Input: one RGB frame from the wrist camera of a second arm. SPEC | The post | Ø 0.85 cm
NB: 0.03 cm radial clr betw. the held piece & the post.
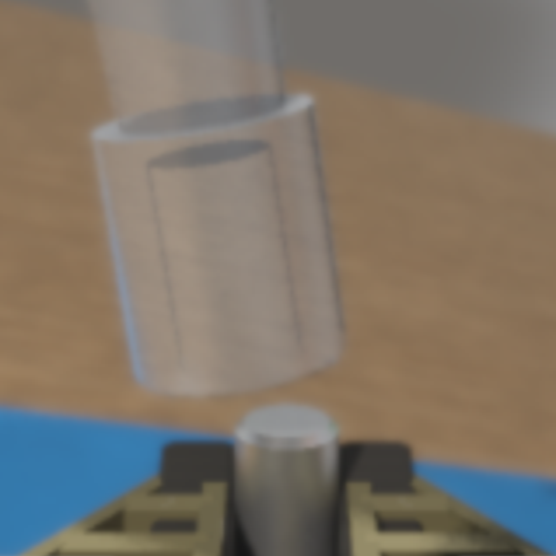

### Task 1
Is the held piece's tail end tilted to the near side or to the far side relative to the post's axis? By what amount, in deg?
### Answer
0 degrees

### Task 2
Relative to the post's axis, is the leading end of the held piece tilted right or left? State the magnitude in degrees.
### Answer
Right, 8 degrees

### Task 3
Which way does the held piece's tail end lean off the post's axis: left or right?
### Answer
Left

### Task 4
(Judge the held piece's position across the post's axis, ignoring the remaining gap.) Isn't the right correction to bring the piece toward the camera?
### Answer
No

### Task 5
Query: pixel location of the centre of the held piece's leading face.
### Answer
(241, 358)

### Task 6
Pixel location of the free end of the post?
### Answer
(286, 420)

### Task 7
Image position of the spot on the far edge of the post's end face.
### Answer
(286, 404)

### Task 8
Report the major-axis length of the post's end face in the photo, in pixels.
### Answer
87 px

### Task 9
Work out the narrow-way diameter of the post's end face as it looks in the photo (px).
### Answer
33 px

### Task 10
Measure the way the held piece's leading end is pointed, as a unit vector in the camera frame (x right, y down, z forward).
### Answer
[0.14, 0.96, 0.23]

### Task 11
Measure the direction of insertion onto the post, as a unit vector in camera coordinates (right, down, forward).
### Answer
[0.00, 0.97, 0.23]

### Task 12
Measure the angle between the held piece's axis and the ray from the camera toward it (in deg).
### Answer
71 degrees

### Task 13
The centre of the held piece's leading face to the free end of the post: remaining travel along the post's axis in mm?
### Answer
7.4 mm

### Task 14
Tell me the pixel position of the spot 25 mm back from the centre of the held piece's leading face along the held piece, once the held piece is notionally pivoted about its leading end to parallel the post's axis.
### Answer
(239, 21)
